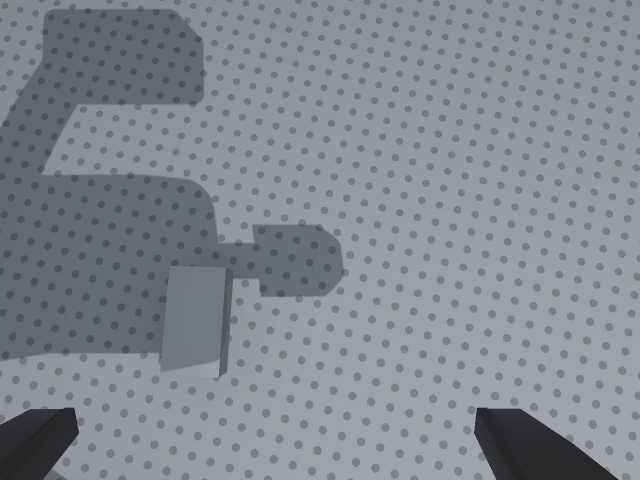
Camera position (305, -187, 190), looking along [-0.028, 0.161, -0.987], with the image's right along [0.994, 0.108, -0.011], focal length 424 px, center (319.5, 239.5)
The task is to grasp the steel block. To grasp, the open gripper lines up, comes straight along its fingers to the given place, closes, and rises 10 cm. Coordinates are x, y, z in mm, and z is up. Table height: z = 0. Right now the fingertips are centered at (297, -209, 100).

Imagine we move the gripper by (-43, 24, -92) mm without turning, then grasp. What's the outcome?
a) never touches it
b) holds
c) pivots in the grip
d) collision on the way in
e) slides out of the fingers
b

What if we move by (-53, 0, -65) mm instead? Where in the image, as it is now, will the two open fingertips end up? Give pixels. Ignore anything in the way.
(38, 356) and (262, 355)

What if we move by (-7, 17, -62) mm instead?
(167, 322) and (393, 321)

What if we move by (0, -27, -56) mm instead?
(160, 462) and (409, 462)

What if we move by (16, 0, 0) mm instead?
(155, 428) and (554, 428)

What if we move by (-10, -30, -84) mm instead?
(161, 441) and (367, 441)

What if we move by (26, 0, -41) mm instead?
(244, 394) and (515, 394)
